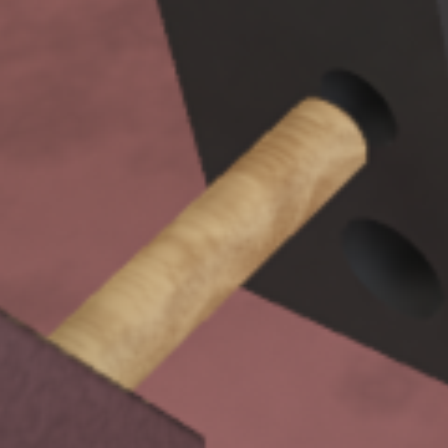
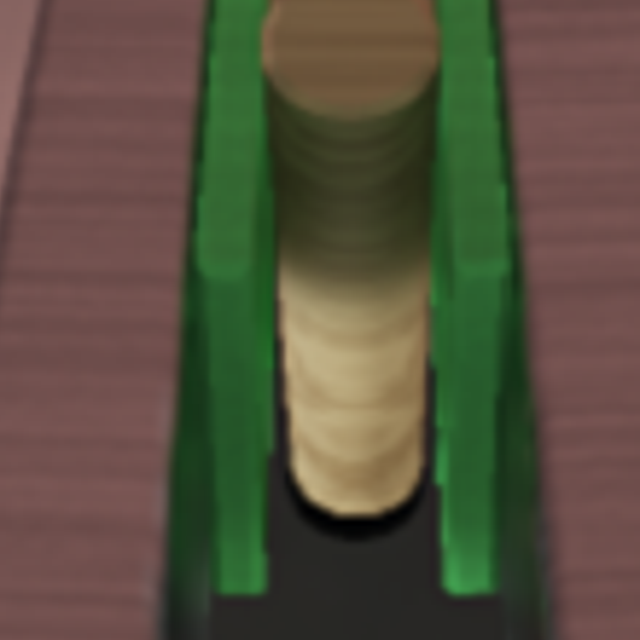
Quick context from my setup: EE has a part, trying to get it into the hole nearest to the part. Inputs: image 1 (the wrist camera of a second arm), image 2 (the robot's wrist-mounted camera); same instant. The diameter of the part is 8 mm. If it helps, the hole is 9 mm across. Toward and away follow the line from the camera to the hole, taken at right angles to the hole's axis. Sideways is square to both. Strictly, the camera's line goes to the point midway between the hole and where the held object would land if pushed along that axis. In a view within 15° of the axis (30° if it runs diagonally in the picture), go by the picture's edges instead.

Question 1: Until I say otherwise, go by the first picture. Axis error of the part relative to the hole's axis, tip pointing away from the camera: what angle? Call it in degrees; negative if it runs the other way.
0.2
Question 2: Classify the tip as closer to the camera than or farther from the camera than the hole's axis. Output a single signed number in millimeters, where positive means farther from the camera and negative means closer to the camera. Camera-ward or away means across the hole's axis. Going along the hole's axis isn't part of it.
0.2
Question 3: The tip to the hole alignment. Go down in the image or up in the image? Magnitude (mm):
0.0 mm
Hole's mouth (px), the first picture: (358,108)
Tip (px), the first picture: (334,131)
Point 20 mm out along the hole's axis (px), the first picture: (211,247)
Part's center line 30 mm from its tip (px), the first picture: (102,351)
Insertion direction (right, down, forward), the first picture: [0.52, -0.54, 0.66]
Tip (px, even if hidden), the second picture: (357,459)
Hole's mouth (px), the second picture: (355,478)
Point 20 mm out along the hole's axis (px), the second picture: (355,368)
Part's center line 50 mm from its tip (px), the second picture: (351,103)
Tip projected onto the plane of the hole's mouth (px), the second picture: (357,476)
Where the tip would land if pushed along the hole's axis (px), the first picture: (357,109)
